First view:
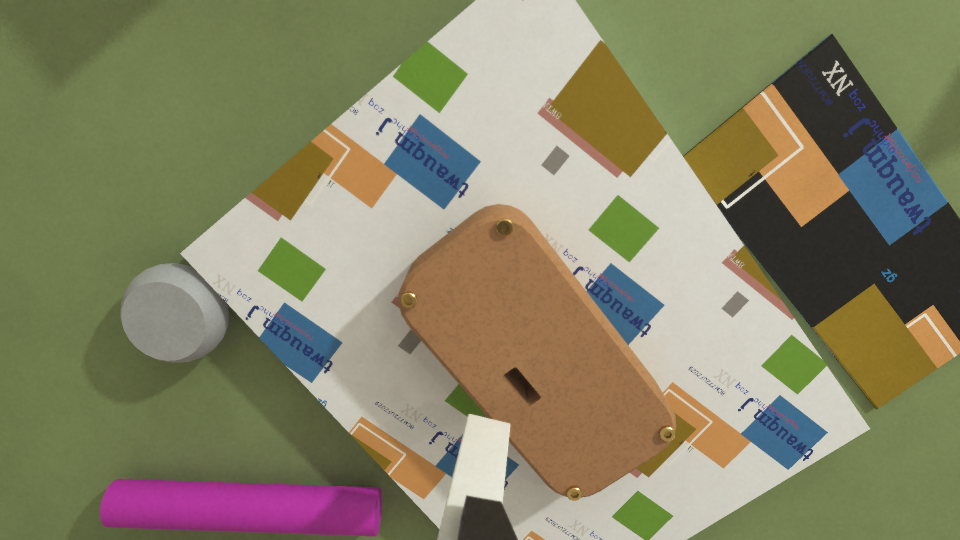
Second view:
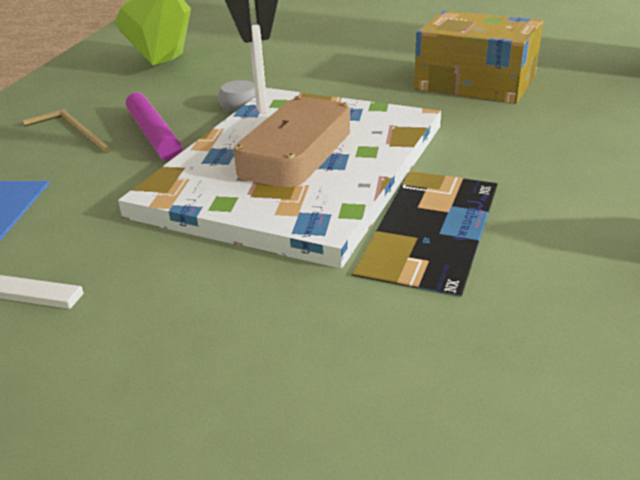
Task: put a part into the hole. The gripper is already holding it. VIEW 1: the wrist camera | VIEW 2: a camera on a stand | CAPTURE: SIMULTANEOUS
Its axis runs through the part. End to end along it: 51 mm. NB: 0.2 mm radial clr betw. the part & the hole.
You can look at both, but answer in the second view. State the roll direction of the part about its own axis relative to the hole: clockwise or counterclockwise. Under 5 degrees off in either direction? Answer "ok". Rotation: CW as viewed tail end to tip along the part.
counterclockwise
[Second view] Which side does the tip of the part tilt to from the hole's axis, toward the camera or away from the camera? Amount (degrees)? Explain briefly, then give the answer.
If it were straight, the part would be seen about 68° from end-on
It's seen about 73° from end-on
Its tail end leans 73 - 68 = 5° away from the camera, so its tip points toward the camera
Answer: toward, 5 degrees
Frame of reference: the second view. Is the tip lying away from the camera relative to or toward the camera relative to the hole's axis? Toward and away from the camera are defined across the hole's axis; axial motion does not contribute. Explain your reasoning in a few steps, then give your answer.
The second view: tip at (262, 110), hole at (281, 124)
The first view: tip at (487, 424), hole at (521, 387)
Let g be the gap along the axis, d the offset away from the second view's camera, and s the offset to the right in the second view
s ≈ -11.0 mm
In the second view it looks 8.7 mm out along the axis: 0.92 g + 0.4 d + 0.01 s = 8.7
In the first view it looks -10.6 mm across the axis (right is positive): -0.86 d + 0.5 s = -10.6
Solving: g = 7.0 mm, d = 5.9 mm
Answer: away
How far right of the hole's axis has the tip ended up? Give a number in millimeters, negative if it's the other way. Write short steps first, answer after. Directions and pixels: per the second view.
Tip at (262, 110), hole at (281, 124)
Gap along the axis ≈ 7.0 mm
Pushed straight in, it lands at (263, 121)
Its miss has a component of 18.3 px left
Scale that way ≈ 1.66 px/mm
Offset = 18.3 / 1.66 = 11.0 mm
Answer: -11.0
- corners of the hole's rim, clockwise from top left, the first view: (501, 376), (515, 366), (541, 397), (528, 407)
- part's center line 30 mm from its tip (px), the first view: (476, 489)
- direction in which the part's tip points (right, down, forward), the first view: [0.10, -0.25, 0.96]
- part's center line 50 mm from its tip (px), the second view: (253, 25)
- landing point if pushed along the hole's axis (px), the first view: (487, 412)
